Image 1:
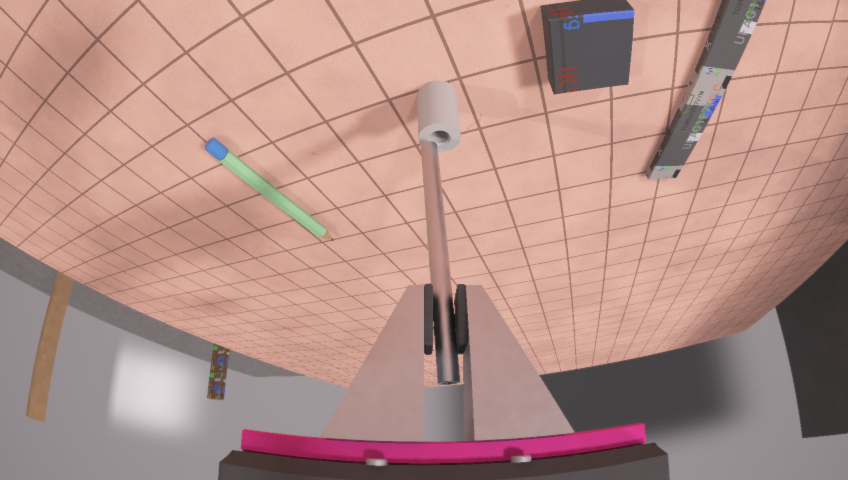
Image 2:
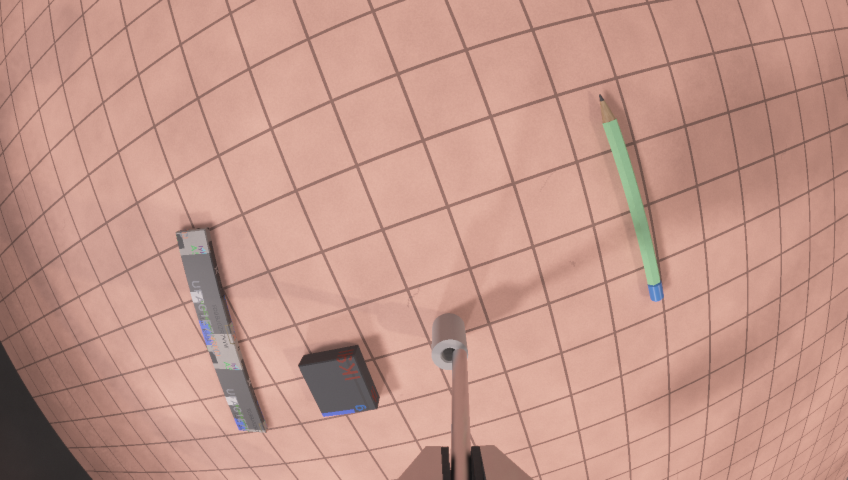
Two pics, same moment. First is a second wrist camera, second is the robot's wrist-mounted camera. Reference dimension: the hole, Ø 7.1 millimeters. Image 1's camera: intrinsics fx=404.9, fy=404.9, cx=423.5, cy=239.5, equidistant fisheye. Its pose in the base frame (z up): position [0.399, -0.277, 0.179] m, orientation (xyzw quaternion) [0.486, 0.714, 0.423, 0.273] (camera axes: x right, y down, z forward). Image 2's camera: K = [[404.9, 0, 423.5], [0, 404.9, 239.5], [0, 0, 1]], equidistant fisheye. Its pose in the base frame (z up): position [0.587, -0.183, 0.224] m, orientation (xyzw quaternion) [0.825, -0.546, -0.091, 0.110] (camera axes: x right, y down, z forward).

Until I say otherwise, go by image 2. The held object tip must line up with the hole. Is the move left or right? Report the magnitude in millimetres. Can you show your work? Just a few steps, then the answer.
Leading end at [459, 354], hole at [449, 355]
Gap along the axis ≈ 2.5 mm
Pushed straight in, it lands at [459, 351]
Its miss has a component of 9.6 px right
Scale that way ≈ 2.27 px/mm
Offset = 9.6 / 2.27 = 4.2 mm
=> left, 4.2 mm

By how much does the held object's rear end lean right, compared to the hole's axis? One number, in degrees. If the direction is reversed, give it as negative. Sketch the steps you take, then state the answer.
Leading end at [459, 354]
50 mm back along its center line: [460, 433]
If it were straight, that would be at [466, 433]
The difference has a component of 5.6 px left
At about 3.03 px/mm, that's 5.6 / 3.03 = 1.8 mm
Its rear end leans asin(1.8 / 50) = 2° that way, so its leading end points right
=> -2
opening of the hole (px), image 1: [439, 138]
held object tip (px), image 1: [429, 146]
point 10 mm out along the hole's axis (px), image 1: [440, 158]
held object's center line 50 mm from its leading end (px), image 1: [439, 265]
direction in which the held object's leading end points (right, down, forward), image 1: [-0.06, -0.87, 0.49]
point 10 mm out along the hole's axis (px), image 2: [450, 367]
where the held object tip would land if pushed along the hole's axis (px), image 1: [428, 141]

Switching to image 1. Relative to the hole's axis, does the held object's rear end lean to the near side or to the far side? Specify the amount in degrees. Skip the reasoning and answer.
0°
